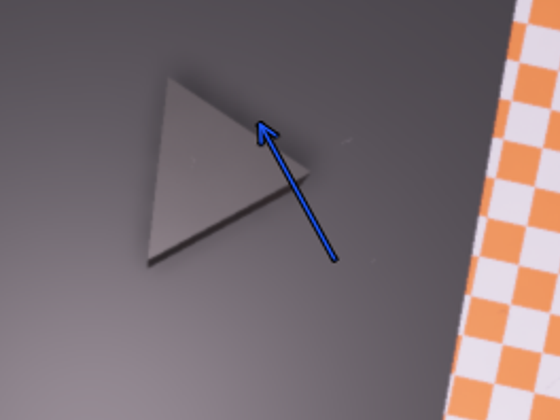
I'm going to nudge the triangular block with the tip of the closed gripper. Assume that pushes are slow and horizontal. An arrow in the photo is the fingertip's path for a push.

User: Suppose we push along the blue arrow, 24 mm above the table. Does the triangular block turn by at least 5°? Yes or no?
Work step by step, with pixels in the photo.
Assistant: The push goes from (334, 259) to (260, 124).
In the photo, it goes mostly up.
The center of mass is at (206, 177).
The push's line passes right of the center of mass.
Pushing up, right of the center of mass, turns it counterclockwise.
Answer: Yes
